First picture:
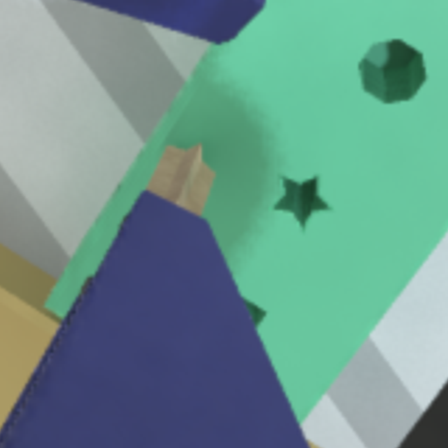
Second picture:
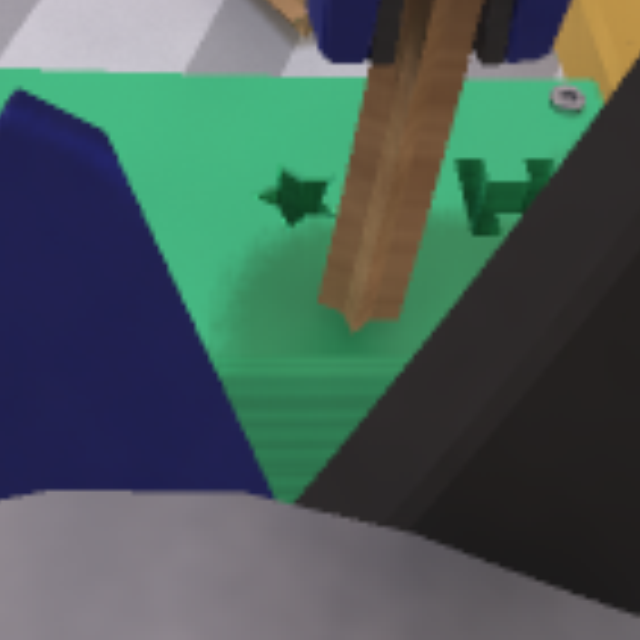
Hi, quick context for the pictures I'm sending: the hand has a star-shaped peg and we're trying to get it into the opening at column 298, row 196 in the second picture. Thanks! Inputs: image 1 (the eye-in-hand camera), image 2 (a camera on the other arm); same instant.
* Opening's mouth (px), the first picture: (300, 200)
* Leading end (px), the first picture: (187, 165)
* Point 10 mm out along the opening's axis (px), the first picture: (296, 227)
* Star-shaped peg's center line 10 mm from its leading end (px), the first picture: (176, 191)
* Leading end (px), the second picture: (359, 302)
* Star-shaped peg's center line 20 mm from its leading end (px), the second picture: (396, 158)
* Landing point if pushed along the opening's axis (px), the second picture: (355, 318)
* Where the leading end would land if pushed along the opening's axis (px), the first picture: (189, 160)
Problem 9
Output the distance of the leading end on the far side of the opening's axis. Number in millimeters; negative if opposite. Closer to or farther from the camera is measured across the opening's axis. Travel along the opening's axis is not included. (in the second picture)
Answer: -15.0
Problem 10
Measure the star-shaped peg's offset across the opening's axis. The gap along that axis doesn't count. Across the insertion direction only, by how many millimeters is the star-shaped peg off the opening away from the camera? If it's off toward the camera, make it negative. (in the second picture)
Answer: -15.0 mm
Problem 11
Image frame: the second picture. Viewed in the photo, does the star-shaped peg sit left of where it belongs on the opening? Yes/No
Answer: No
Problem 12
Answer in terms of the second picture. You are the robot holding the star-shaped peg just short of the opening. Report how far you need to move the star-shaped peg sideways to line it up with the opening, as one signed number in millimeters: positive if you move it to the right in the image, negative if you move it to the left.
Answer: -8.3 mm
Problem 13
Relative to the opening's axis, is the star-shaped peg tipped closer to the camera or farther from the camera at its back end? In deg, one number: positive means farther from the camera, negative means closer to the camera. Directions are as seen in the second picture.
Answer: 0
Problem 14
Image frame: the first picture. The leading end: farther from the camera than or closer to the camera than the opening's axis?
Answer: Closer
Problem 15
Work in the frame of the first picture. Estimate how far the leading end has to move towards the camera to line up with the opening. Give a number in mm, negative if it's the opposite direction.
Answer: -1.1
